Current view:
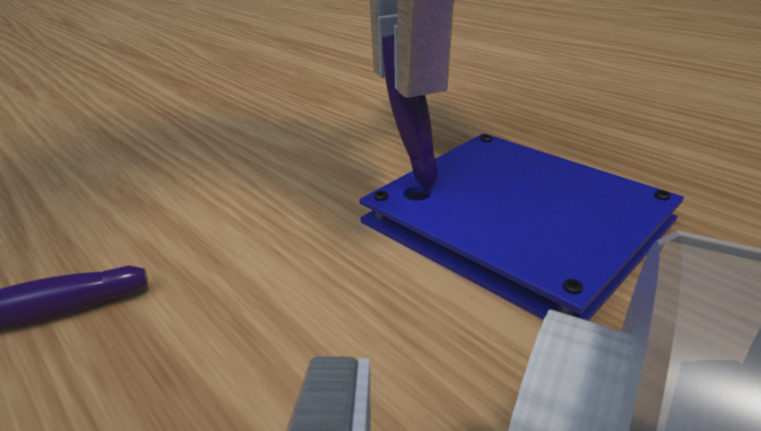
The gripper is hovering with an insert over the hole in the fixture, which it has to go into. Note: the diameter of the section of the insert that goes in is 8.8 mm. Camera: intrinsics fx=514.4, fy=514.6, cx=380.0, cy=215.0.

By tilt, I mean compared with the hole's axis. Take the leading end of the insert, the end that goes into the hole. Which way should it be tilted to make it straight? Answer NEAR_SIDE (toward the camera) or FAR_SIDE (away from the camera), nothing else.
FAR_SIDE

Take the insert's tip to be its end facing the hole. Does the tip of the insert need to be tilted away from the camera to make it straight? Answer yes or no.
yes

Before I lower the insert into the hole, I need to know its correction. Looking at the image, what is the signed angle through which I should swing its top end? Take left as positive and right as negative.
-14°

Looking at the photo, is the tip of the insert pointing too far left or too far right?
It's pointing too far right.

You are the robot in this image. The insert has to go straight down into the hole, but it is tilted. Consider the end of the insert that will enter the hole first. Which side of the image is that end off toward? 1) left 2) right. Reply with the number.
2

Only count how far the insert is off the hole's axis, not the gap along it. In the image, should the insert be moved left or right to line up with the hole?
Left

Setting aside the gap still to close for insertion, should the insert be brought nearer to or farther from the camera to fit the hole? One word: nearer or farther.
nearer

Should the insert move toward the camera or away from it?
toward
